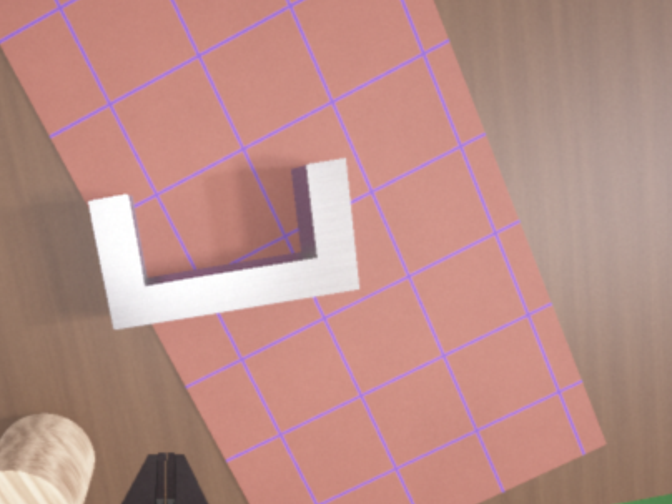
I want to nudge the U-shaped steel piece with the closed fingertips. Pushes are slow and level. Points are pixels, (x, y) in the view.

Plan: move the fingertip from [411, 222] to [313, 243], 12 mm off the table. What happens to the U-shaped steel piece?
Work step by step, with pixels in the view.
In the view, it goes mostly left.
The center of mass is at [226, 260].
The push's line passes through the center of mass.
Pushing left, through the center of mass, slides it with almost no turn.
Answer: It slides along with almost no turn.
